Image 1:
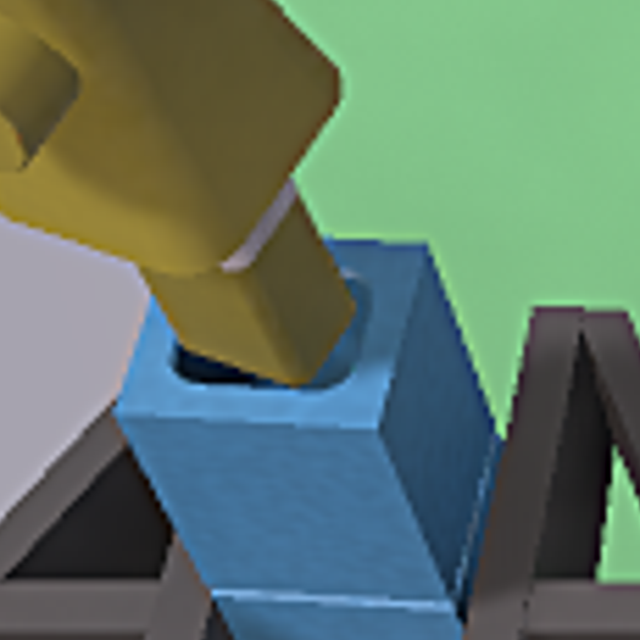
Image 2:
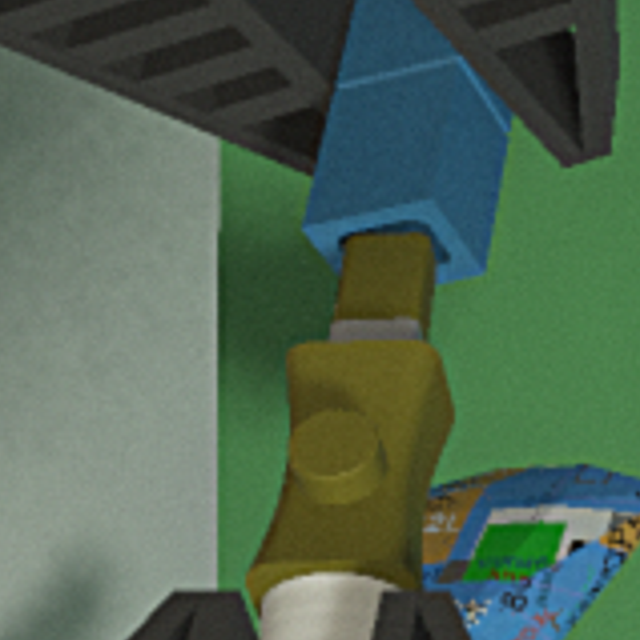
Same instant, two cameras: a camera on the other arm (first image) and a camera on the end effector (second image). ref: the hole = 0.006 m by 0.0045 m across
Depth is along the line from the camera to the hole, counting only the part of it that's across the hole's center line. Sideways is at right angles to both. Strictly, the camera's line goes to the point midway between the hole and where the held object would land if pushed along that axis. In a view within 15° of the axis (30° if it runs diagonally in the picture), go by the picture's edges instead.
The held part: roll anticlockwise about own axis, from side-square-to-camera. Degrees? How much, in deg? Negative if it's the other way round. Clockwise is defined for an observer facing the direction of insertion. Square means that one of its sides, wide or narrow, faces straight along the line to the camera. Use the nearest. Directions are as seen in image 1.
35.3
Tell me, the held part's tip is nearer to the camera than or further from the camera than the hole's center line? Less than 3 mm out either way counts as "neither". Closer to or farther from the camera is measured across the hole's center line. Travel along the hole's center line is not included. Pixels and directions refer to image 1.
neither
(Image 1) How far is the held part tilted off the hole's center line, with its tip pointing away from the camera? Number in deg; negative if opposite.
-1.5
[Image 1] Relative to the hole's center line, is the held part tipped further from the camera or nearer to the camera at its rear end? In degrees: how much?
1.5° further
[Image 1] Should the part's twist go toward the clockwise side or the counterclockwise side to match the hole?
counterclockwise
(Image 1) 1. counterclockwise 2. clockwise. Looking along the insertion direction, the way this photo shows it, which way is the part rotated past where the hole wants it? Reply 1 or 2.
2
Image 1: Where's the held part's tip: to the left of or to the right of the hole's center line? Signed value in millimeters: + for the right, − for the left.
-0.1
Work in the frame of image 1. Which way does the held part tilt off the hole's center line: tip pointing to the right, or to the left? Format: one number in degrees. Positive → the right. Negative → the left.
2.3
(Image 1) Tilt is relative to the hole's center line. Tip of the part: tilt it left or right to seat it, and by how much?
Left by 2.3°
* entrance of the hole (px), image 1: (273, 326)
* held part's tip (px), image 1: (270, 326)
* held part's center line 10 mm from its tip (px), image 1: (178, 158)
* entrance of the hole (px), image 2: (394, 251)
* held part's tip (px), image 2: (392, 253)
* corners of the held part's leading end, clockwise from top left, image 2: (344, 233), (430, 231), (439, 271), (355, 274)
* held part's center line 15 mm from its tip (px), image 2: (364, 437)
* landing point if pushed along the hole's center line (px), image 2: (393, 249)
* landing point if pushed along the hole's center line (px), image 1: (272, 331)
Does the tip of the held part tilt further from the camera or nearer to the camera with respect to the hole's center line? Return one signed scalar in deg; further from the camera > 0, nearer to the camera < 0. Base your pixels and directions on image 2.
1.6
